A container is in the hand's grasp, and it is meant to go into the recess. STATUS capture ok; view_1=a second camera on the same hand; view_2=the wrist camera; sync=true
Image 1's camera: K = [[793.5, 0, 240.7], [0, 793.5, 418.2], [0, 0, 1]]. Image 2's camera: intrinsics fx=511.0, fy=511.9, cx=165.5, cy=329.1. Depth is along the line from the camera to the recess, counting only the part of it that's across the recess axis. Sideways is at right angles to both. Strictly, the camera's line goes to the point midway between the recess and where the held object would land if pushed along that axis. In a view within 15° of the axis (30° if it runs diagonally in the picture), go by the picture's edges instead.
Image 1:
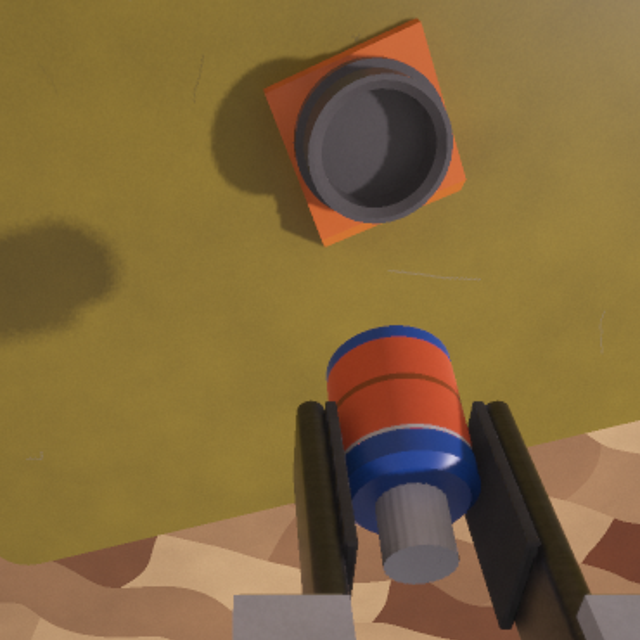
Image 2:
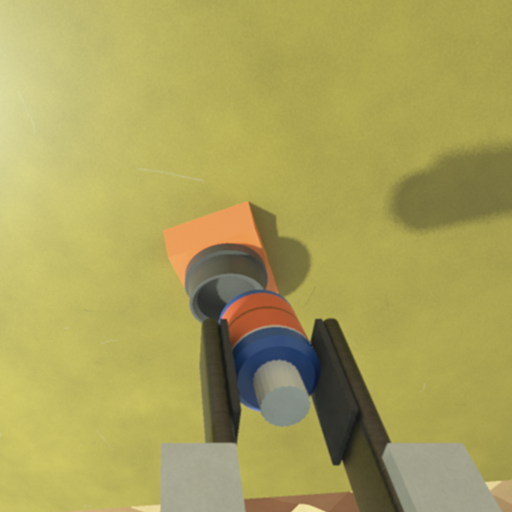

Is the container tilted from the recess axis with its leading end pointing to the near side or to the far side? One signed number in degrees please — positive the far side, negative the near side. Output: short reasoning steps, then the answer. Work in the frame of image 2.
If it were straight, the container would be seen about 46° from end-on
It's seen about 28° from end-on
Its back end leans 46 - 28 = 18° to the near side, so its leading end points to the far side
=> +18
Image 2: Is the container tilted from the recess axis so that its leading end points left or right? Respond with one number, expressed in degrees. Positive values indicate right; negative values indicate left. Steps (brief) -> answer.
Leading end at (255, 321)
30 mm back along its center line: (273, 371)
If it were straight, that would be at (266, 397)
The difference has a component of 8.4 px right
At about 3.65 px/mm, that's 8.4 / 3.65 = 2.3 mm
Its back end leans asin(2.3 / 30) = 4° that way, so its leading end points left
=> -4
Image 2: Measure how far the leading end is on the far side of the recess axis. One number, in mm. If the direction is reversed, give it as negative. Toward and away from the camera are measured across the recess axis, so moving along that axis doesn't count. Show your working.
Image 2: leading end at (255, 321), recess at (227, 303)
Image 1: leading end at (386, 364), recess at (380, 152)
Let g be the gap along the axis, d the offset away from image 2's camera, and s the offset to the right in image 2
s ≈ 9.4 mm
In image 2 it looks 6.9 mm out along the axis: 0.69 g + 0.72 d - 0.02 s = 6.9
In image 1 it looks 31.6 mm out along the axis: 0.26 g - 0.8 d - 0.54 s = 31.6
Solving: g = 43.4 mm, d = -31.7 mm
=> -31.7
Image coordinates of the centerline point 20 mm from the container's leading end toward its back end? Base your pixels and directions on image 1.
(399, 440)
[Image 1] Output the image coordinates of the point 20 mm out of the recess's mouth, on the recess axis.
(397, 171)
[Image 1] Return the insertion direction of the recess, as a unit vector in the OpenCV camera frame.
[-0.02, -0.49, 0.87]
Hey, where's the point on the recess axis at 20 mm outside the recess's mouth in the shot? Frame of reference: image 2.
(231, 337)
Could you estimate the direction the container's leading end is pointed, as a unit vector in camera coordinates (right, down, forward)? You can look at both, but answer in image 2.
[0.00, -0.46, 0.89]
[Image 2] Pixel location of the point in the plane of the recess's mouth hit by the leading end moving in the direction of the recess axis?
(244, 240)
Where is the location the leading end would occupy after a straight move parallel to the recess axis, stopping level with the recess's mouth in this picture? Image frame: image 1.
(355, 289)
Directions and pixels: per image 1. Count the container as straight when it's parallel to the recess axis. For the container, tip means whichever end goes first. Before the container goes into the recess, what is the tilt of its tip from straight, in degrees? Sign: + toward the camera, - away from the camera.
+16°
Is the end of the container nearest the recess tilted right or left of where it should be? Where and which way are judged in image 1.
right
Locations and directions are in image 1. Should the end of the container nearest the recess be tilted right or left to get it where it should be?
left
